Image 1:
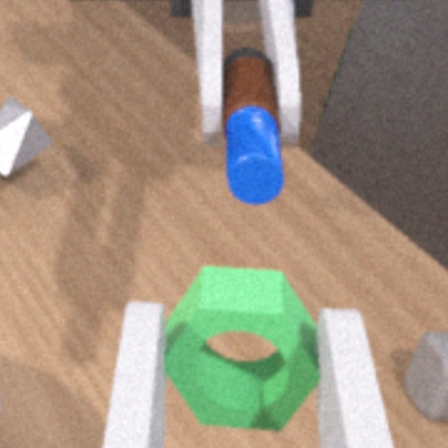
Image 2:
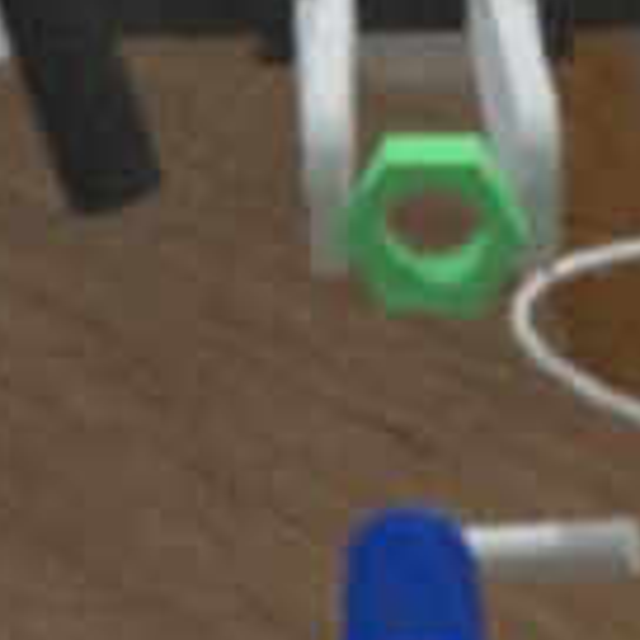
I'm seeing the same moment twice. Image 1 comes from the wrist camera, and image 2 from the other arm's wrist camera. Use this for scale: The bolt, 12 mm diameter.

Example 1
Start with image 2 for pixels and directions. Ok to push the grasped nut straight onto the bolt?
No. Swing the grasped nut's tail end 3° left, pivoting on its leading end. Shift the grasped nut 4 mm left and 8 mm away from the camera. Then push it straight on.
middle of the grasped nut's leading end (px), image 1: [242, 324]
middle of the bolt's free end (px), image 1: [255, 181]
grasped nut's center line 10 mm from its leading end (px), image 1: [240, 370]
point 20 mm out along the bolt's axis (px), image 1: [259, 233]
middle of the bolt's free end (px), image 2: [410, 562]
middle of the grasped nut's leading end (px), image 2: [432, 239]
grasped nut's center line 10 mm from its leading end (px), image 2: [433, 209]
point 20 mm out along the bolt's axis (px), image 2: [405, 456]
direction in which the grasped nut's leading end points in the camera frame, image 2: [-0.16, 0.28, -0.95]
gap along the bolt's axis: 58 mm
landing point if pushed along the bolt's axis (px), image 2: [454, 479]
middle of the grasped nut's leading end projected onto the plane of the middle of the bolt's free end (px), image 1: [235, 143]
